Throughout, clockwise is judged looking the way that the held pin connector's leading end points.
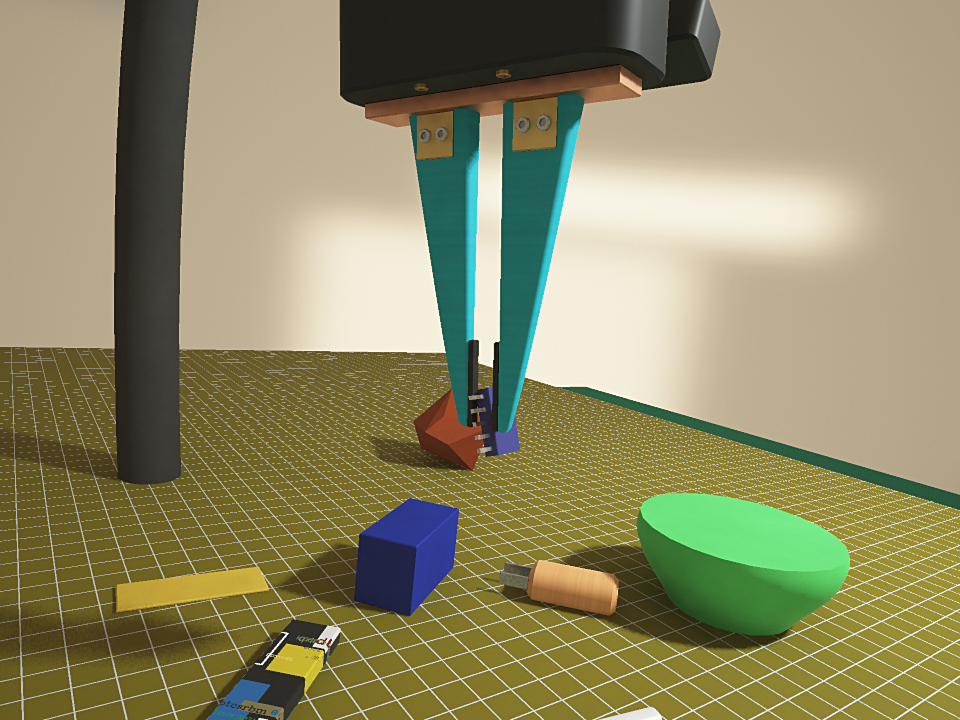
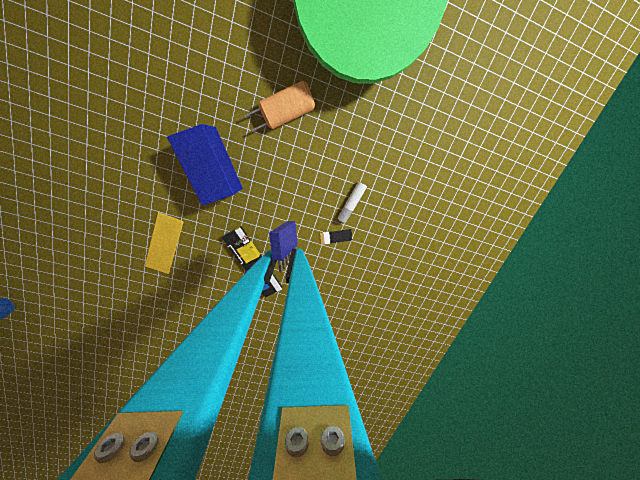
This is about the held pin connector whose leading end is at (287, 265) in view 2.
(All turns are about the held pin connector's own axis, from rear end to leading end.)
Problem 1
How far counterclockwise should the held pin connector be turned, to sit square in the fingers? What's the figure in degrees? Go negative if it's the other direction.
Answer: +16
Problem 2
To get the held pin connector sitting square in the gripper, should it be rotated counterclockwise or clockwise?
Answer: Counterclockwise
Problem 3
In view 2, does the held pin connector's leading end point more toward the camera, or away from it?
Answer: Away
